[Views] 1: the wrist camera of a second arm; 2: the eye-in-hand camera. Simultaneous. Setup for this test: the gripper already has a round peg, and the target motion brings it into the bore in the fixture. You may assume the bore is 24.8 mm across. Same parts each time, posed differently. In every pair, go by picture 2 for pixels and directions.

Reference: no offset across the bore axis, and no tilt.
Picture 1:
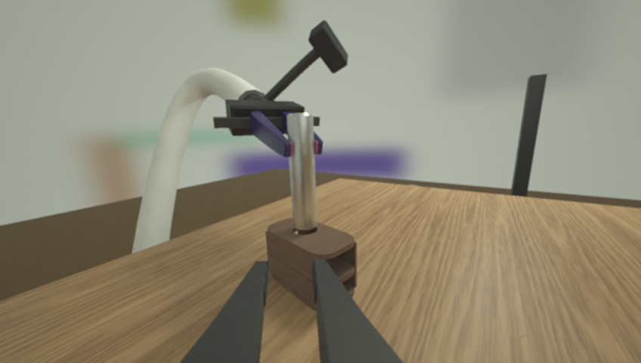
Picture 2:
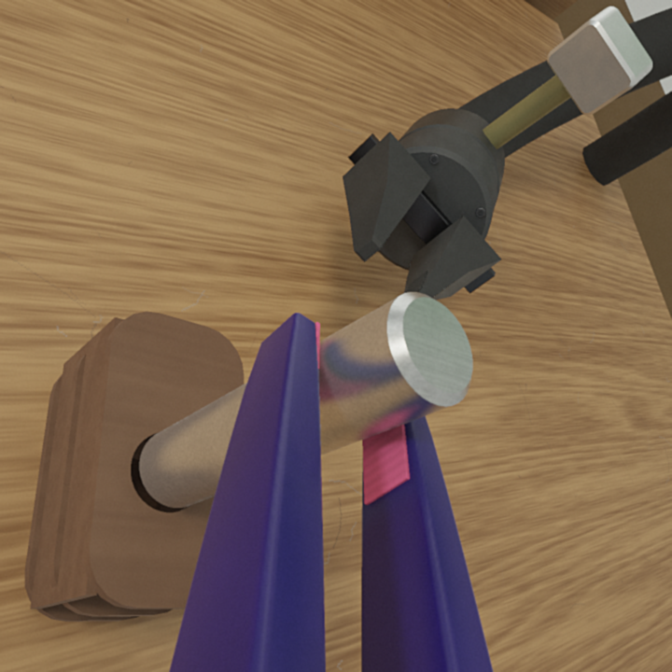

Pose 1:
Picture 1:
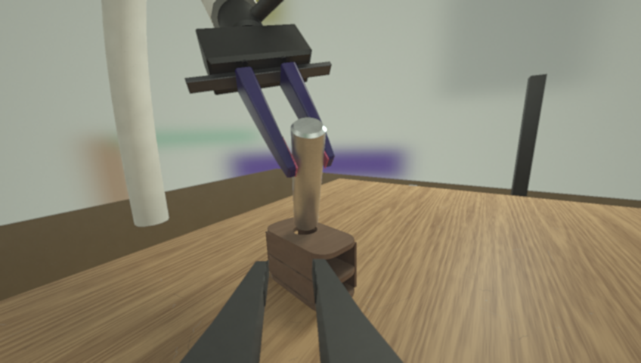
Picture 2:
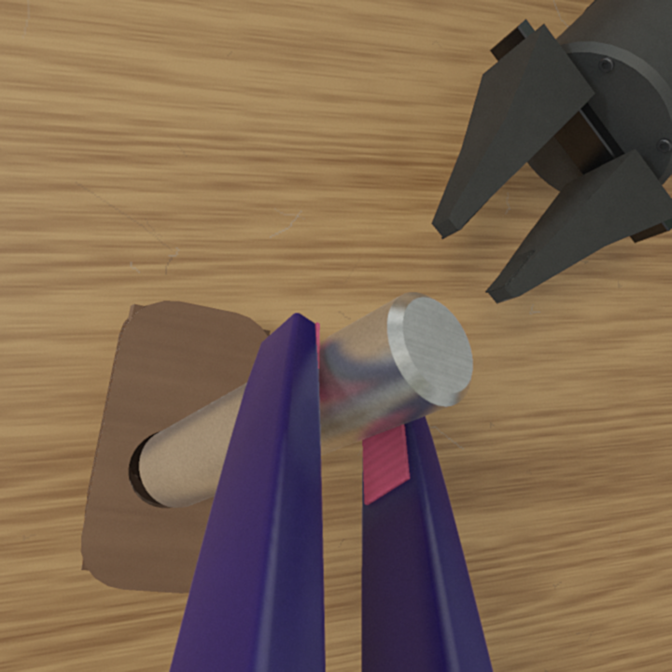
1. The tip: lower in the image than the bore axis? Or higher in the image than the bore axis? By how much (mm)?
higher, 1.9 mm
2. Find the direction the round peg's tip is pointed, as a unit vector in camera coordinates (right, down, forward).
[-0.64, 0.36, 0.68]

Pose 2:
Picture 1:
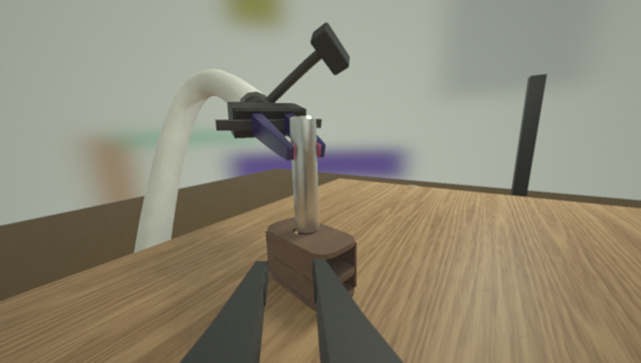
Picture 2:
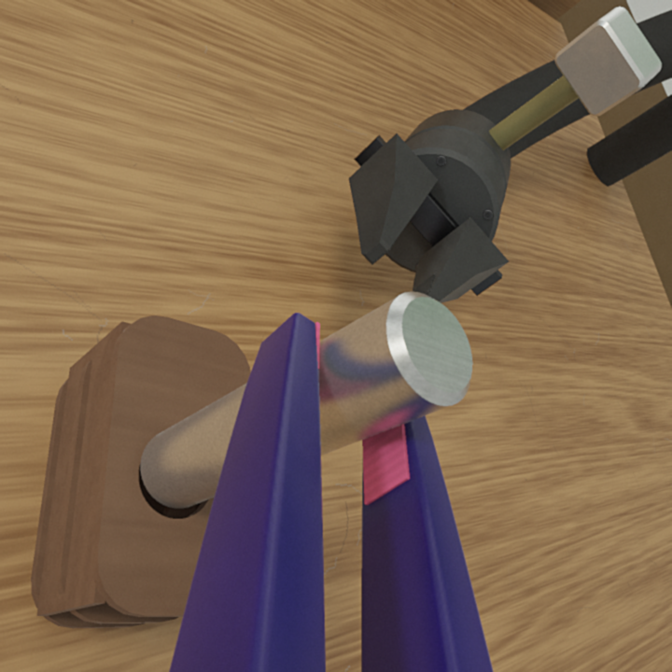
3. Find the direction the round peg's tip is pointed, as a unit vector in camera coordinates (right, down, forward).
[-0.64, 0.36, 0.68]

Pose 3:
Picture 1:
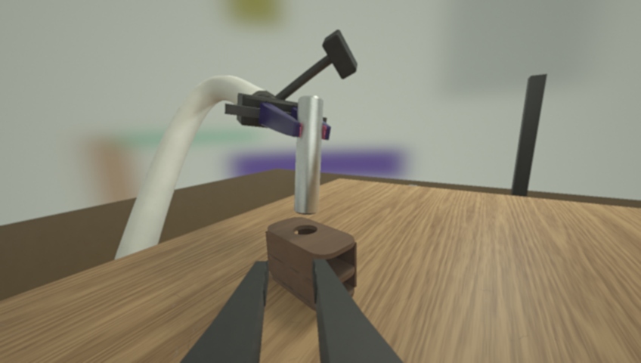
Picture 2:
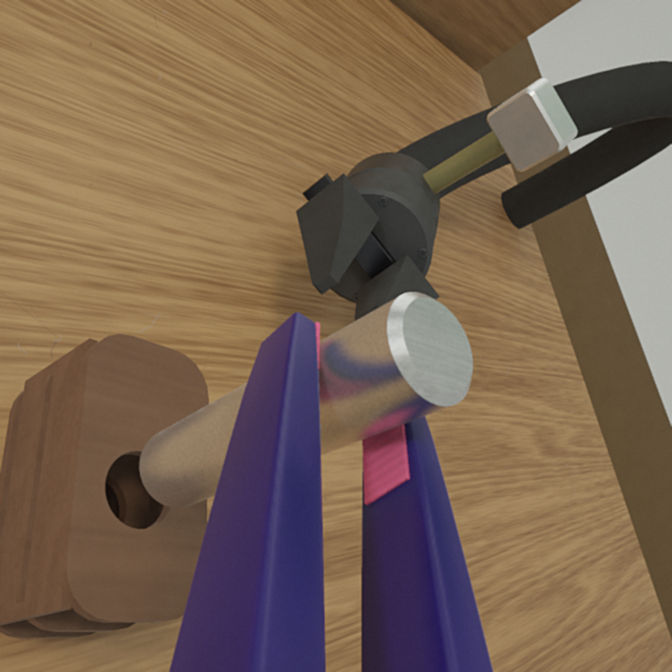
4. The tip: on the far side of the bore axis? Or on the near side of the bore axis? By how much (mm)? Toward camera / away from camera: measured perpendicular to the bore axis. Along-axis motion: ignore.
far side, 0.3 mm
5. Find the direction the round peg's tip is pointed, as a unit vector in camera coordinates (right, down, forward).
[-0.64, 0.36, 0.68]

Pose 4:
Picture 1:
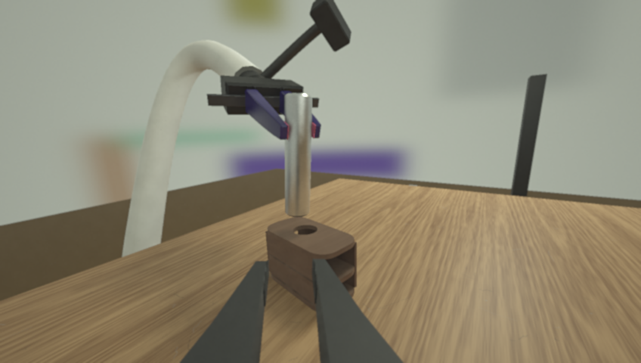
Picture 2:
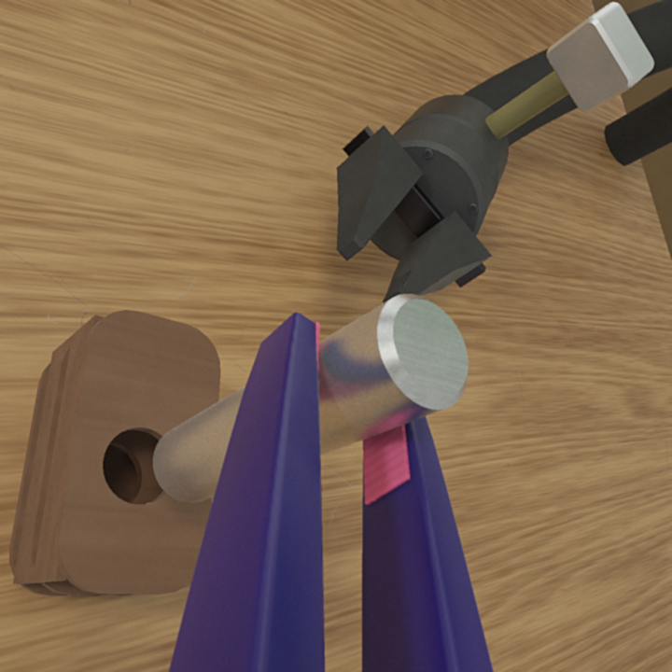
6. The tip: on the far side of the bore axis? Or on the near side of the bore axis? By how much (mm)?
far side, 5.8 mm
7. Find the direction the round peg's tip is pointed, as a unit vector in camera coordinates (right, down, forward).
[-0.59, 0.35, 0.73]

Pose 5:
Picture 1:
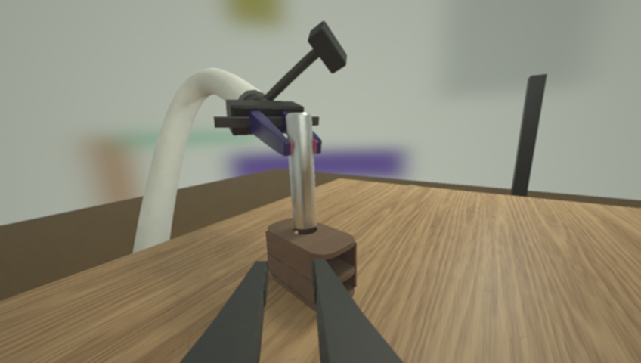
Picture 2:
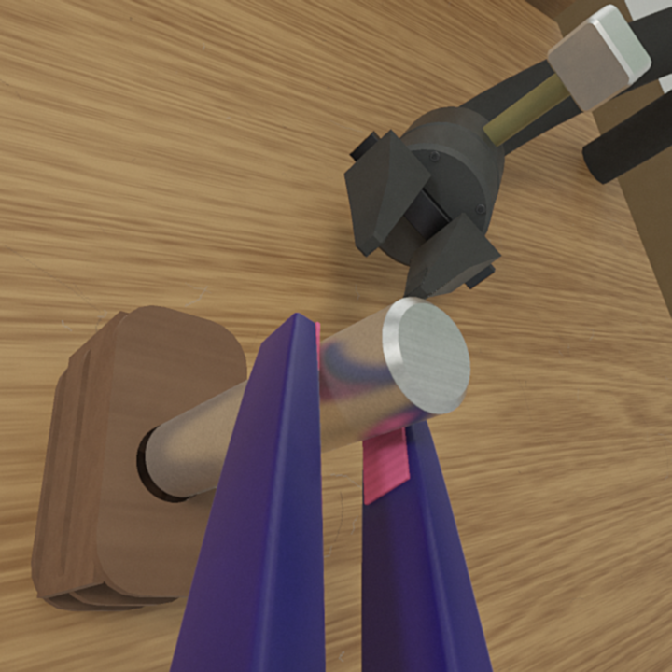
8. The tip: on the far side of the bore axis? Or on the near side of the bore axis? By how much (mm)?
far side, 0.3 mm
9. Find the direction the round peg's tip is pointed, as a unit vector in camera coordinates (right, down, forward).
[-0.62, 0.32, 0.71]
